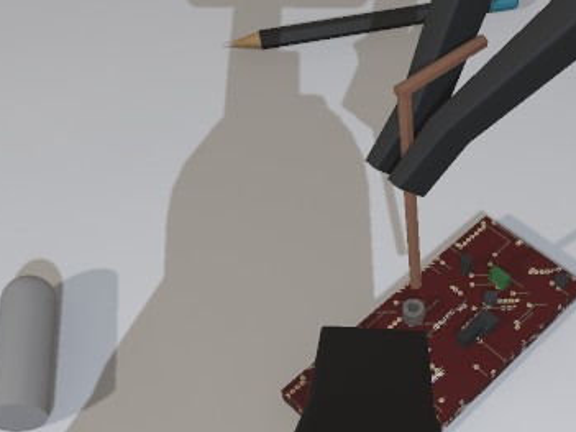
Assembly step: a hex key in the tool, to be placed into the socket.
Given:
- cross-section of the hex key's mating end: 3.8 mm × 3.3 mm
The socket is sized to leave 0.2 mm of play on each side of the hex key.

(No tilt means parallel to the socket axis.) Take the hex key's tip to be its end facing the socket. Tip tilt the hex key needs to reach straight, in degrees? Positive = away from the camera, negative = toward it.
+3°
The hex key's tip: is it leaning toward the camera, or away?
toward
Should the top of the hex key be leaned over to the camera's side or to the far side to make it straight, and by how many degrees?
To the camera's side, 3 degrees.
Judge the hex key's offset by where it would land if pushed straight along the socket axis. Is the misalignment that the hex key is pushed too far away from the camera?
No
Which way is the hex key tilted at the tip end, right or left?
Right
